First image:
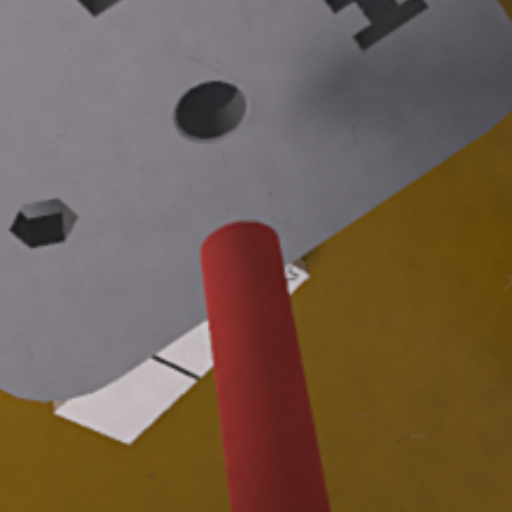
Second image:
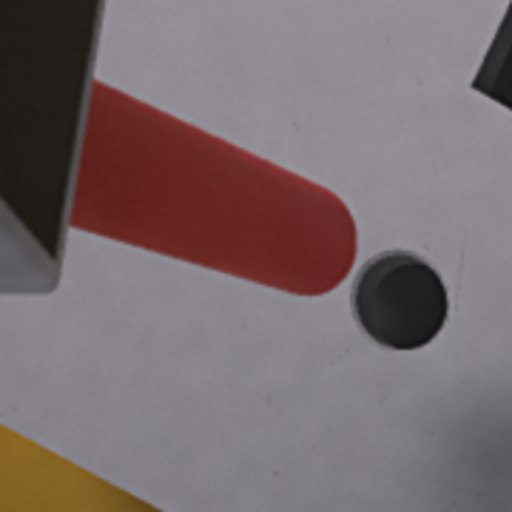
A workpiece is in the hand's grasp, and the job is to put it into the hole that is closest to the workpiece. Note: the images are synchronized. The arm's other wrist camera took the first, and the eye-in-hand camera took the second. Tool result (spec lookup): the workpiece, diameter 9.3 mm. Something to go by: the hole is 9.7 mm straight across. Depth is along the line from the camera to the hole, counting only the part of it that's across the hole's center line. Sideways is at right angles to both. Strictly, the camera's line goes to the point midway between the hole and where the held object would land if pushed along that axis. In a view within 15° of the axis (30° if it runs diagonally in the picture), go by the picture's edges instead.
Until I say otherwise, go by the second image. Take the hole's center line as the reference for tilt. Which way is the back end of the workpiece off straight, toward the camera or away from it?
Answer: Away from the camera, by 7°.
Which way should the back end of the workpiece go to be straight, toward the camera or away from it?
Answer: Toward the camera, by 7°.
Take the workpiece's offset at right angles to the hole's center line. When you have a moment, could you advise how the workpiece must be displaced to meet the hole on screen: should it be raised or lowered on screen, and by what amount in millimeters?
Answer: Lowered, 1 mm
